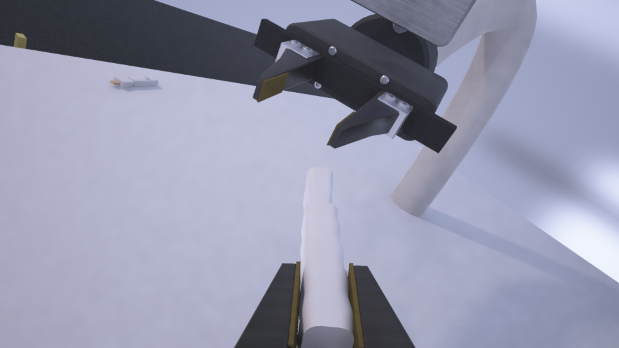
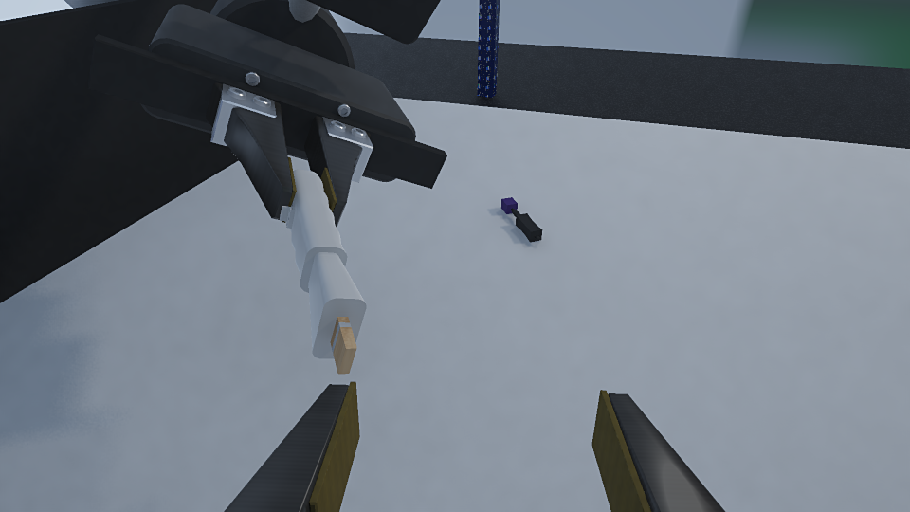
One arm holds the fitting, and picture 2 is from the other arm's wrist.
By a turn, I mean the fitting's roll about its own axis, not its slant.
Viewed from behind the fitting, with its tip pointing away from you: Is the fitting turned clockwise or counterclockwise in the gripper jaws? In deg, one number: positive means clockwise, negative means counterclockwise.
6.8
